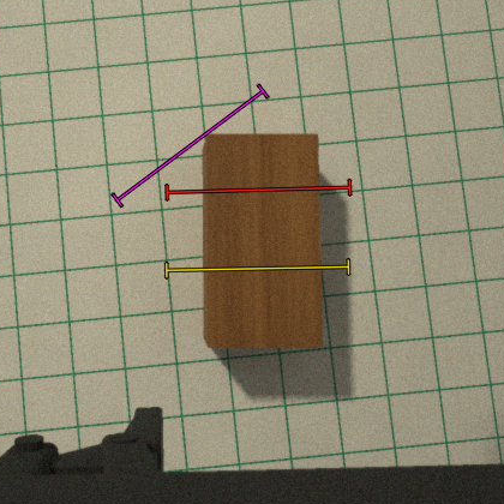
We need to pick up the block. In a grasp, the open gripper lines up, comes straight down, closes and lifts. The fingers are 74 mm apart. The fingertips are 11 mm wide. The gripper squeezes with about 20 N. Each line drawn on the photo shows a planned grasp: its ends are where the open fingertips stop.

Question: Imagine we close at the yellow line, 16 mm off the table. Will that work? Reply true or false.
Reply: true
